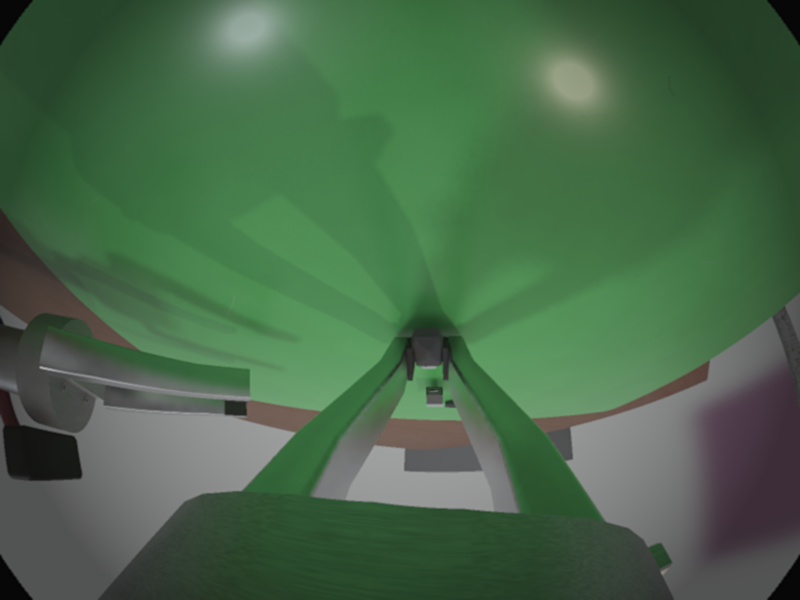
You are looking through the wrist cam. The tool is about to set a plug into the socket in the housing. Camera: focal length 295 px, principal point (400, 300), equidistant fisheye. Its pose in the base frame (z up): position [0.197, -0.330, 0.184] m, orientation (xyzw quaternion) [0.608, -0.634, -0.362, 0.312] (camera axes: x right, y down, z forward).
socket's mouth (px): (434, 390)
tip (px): (429, 366)
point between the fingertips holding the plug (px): (428, 351)
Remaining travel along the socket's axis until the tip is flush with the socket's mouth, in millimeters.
Can't tell exactly at this size: roughly 41 to 63 mm. A closer look would settle it.
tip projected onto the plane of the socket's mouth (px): (431, 390)
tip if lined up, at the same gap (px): (433, 367)
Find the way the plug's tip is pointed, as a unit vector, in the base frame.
[-1.00, -0.05, 0.00]
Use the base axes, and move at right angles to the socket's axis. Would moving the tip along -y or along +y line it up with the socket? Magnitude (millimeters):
2.2 mm -y
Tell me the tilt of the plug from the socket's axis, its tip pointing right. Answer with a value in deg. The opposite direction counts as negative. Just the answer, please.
0
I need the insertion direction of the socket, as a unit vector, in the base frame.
[-1.00, -0.05, 0.00]
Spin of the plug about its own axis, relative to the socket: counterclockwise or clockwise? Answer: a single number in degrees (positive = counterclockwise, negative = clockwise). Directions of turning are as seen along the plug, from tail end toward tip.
0
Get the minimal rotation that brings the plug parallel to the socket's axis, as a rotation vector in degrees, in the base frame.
[0, 0, 0]
